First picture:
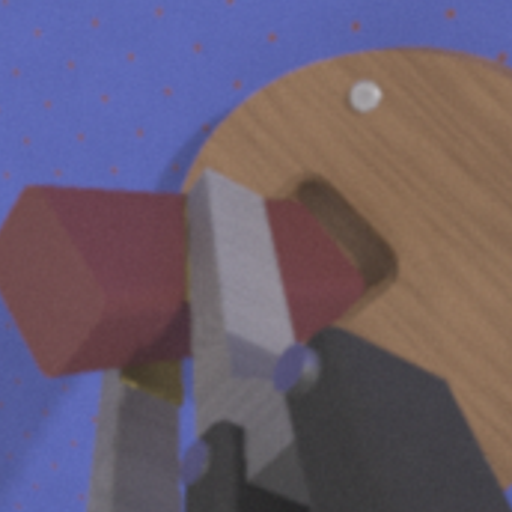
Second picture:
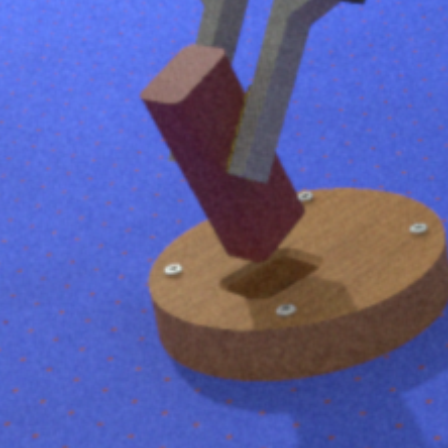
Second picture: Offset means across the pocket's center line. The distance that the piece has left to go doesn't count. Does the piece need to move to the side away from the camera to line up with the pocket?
No

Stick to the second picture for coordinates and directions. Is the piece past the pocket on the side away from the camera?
Yes

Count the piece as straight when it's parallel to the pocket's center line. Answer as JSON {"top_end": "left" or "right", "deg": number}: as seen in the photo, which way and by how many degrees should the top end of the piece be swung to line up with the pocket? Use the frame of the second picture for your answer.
{"top_end": "right", "deg": 14.3}

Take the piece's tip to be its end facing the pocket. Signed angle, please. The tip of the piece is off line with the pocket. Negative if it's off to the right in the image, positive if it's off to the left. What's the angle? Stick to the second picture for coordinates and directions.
-14.3°

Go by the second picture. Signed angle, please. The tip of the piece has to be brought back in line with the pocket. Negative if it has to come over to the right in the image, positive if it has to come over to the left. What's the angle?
14.3°

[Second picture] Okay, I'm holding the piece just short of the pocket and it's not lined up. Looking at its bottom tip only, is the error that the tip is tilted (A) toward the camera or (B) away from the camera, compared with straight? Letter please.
B

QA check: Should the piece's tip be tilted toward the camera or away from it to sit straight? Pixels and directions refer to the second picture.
The tip should be tilted 13.5° toward the camera.

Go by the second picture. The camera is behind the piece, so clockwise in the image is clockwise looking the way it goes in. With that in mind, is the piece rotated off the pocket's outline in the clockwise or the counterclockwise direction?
It's rotated off in the counterclockwise direction.

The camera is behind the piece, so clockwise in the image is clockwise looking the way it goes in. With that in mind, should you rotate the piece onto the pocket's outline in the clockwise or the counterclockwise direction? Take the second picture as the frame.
Rotate it in the clockwise direction.
